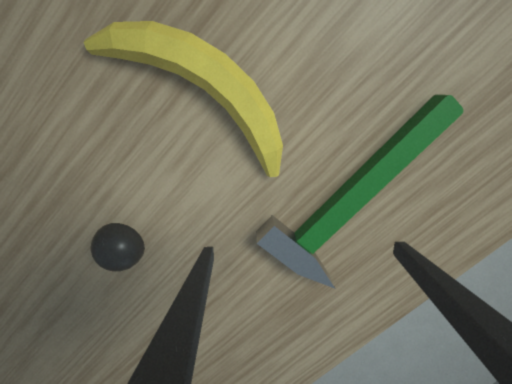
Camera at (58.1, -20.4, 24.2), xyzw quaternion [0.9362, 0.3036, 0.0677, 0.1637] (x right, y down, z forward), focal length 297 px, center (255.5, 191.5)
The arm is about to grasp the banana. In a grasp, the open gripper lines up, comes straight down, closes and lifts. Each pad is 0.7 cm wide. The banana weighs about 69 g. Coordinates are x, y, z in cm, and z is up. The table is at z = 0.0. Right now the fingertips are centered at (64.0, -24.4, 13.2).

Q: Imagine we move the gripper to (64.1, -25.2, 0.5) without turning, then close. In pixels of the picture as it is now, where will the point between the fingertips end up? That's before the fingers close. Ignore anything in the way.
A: (272, 177)

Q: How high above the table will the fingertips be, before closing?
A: 0.5 cm

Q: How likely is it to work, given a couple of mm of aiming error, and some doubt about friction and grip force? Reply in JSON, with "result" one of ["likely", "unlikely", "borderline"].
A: {"result": "borderline"}
